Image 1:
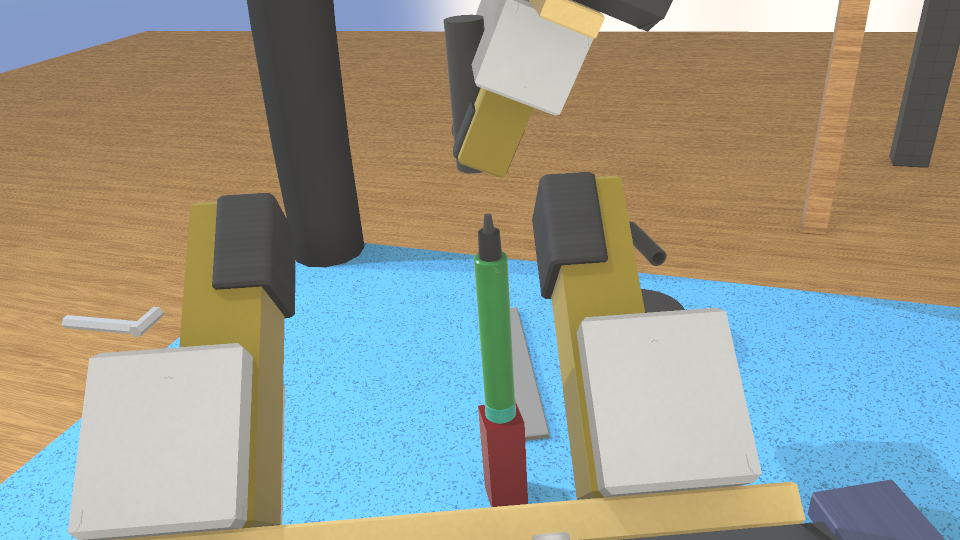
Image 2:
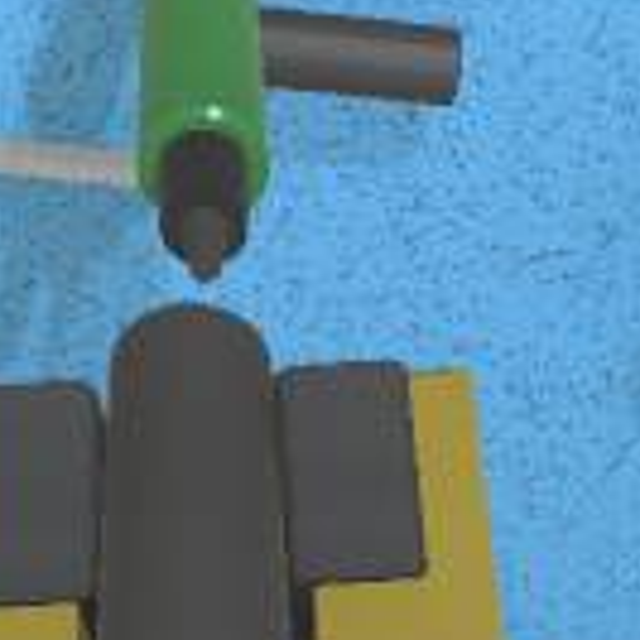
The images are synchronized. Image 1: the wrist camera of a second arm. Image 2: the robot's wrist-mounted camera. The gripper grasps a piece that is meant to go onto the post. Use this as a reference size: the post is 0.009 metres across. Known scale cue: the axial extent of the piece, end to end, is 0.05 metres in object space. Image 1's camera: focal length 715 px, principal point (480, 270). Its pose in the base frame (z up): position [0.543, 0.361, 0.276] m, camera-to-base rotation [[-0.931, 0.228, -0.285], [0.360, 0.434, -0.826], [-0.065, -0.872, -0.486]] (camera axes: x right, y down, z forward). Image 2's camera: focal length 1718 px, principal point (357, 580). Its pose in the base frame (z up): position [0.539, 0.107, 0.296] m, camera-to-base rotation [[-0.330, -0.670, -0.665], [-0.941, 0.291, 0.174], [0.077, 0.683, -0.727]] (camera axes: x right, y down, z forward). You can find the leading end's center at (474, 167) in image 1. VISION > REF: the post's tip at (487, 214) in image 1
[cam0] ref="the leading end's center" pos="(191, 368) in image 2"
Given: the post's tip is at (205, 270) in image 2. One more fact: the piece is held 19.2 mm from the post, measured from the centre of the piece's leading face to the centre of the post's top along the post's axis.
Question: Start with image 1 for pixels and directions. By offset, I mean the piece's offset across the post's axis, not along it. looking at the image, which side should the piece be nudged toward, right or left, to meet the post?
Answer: right
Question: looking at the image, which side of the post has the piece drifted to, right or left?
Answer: left
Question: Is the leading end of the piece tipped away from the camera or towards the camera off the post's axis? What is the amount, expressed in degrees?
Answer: 0°
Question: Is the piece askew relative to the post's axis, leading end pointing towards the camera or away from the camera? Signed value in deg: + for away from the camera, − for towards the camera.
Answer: 0
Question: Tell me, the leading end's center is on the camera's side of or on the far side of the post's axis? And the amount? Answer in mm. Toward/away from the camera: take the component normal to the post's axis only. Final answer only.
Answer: 1.1 mm to the camera's side
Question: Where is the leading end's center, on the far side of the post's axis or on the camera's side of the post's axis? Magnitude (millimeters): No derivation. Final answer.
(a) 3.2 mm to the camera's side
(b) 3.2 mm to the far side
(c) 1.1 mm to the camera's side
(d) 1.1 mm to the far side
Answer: c
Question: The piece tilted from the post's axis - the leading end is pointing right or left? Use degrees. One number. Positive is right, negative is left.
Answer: 0
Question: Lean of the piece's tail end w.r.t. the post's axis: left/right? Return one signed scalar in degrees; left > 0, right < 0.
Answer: 0
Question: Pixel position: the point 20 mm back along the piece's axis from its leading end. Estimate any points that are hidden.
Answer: (470, 111)
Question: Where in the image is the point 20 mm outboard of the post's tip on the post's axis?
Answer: (484, 163)
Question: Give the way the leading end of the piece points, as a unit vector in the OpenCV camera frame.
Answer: [0.07, 0.87, 0.49]
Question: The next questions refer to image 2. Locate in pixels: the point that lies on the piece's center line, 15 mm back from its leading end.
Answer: (192, 491)
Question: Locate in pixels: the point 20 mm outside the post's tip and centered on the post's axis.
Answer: (208, 409)
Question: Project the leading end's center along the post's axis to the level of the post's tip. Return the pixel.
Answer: (190, 237)
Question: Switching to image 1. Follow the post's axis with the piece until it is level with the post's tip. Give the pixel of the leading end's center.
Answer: (478, 216)
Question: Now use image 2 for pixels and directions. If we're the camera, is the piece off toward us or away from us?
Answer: toward us
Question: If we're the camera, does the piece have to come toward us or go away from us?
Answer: away from us
